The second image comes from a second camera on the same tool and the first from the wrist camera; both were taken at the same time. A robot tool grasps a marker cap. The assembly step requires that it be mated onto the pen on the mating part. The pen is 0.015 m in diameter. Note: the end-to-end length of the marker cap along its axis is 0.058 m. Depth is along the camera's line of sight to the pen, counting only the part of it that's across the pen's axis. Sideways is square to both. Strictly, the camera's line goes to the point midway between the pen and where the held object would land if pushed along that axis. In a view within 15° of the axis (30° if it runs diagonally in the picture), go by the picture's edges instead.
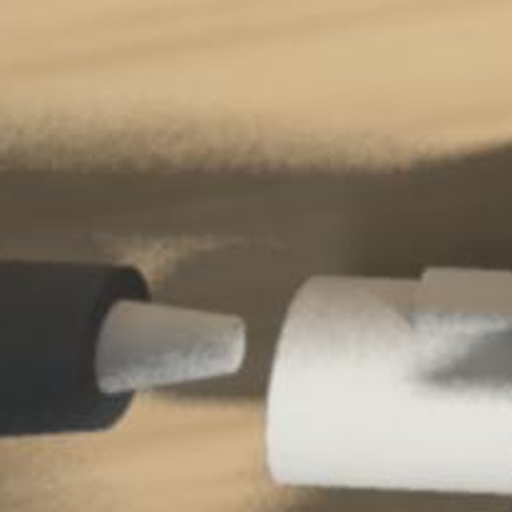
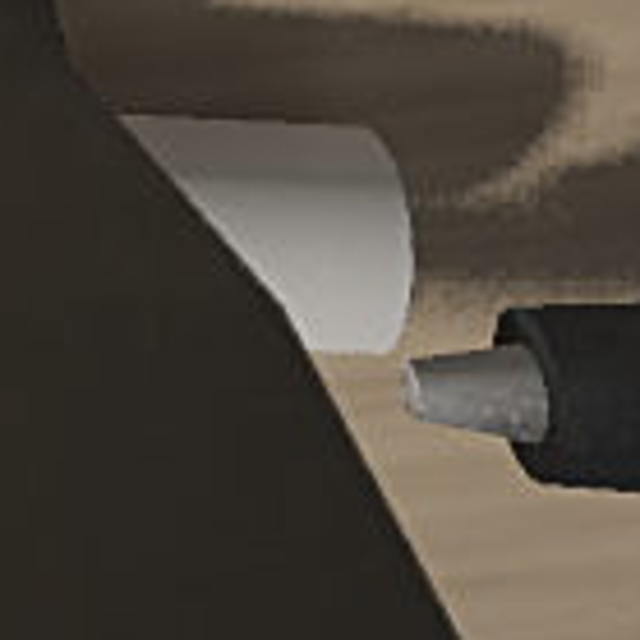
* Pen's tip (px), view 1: [235, 344]
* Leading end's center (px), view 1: [298, 376]
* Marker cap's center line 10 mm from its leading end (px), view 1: [403, 380]
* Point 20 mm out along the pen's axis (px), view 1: [468, 342]
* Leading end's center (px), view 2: [370, 236]
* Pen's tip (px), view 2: [409, 389]
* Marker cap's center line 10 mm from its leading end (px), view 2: [259, 231]
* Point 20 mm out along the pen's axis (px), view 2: [175, 382]
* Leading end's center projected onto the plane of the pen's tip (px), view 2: [396, 237]
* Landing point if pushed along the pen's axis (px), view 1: [273, 376]

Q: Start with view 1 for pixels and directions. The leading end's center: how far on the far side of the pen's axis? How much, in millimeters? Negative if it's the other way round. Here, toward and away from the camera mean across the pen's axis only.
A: 11.6

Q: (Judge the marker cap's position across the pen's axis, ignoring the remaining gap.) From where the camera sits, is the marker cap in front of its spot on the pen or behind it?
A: behind

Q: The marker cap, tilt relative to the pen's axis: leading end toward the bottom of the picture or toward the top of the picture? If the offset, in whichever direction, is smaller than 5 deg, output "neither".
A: neither

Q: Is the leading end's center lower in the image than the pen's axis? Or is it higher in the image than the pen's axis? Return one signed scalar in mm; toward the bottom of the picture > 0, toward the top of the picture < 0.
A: 2.7

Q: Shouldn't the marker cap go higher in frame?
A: Yes
